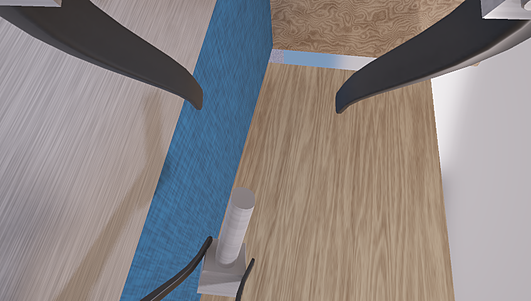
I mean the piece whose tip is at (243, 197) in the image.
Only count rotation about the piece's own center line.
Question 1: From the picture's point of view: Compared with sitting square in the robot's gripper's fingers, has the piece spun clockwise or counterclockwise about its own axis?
counterclockwise

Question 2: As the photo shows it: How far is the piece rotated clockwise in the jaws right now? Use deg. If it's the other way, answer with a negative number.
-24

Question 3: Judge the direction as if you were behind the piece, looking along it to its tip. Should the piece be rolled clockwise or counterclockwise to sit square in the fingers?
counterclockwise

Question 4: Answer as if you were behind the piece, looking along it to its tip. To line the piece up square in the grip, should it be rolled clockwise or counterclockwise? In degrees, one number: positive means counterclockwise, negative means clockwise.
24
